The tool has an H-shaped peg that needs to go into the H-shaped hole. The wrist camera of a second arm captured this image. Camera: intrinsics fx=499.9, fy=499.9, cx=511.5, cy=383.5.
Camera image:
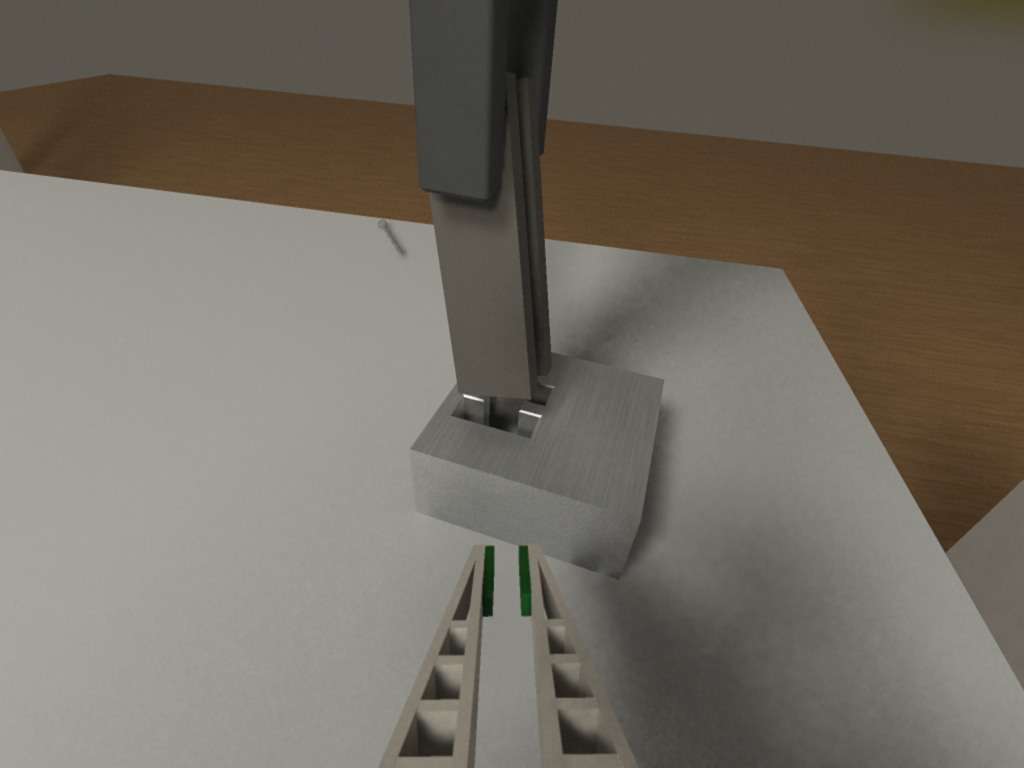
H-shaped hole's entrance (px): (504, 400)
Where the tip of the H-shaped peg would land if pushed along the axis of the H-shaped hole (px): (505, 404)
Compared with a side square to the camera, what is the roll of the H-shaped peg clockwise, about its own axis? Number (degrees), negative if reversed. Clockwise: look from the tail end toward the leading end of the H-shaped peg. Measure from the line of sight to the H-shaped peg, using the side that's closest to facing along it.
22
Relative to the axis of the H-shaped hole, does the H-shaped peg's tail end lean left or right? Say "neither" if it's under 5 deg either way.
Left
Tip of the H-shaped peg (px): (507, 380)
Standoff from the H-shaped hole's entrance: 12.7 mm
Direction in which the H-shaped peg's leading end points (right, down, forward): [0.09, 0.90, 0.42]
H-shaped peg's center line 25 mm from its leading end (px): (501, 319)
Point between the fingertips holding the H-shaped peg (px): (488, 172)
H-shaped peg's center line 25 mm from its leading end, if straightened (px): (510, 326)
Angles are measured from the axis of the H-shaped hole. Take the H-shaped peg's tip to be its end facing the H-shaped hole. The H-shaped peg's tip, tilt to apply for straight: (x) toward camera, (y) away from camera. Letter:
y
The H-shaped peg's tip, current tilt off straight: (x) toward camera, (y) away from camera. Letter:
x
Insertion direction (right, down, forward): [-0.06, 0.78, 0.63]
